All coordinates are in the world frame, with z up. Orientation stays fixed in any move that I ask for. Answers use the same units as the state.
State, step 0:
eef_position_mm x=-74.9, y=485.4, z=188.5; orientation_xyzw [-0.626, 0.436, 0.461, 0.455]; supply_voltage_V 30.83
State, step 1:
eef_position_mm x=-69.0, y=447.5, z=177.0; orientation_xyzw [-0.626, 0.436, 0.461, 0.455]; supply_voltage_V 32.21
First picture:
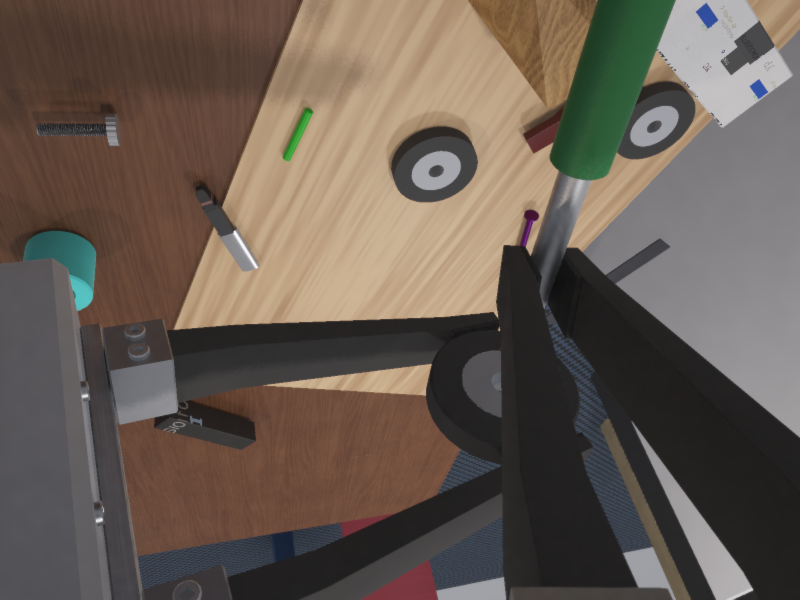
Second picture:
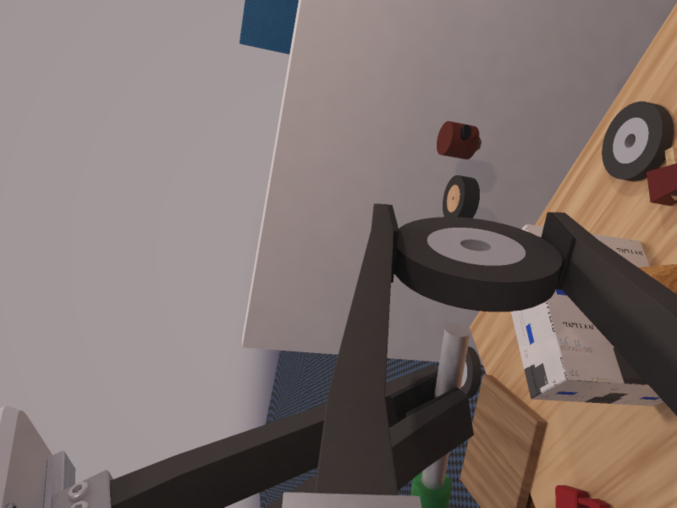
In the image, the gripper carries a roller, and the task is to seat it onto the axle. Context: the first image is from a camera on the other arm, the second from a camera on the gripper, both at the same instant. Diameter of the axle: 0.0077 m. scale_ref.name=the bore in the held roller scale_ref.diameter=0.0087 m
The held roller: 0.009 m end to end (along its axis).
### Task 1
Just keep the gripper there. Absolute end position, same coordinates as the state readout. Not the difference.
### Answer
x=-69.0, y=447.5, z=177.0
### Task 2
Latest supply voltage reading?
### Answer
32.21 V
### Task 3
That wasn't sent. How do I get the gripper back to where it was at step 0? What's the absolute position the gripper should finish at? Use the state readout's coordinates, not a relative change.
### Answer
x=-74.9, y=485.4, z=188.5
